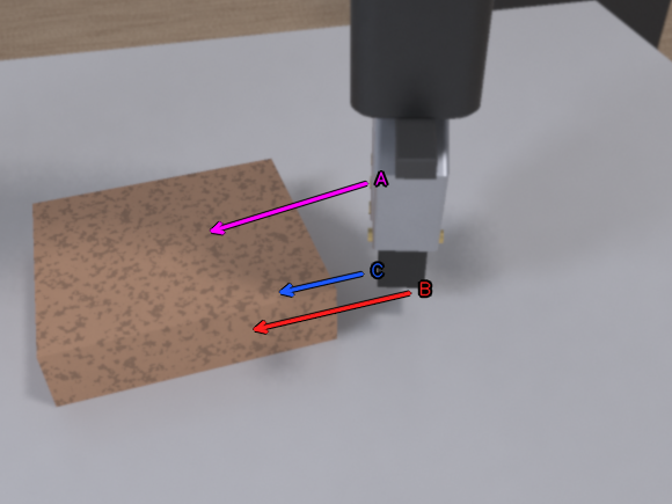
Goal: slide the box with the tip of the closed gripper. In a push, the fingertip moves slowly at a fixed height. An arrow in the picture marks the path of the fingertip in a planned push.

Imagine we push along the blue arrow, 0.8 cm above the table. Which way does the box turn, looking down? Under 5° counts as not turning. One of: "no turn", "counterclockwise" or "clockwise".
clockwise

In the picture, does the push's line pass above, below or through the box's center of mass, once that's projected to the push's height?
Below it

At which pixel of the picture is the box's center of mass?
(176, 267)

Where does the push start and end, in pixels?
From (361, 273) to (282, 292)
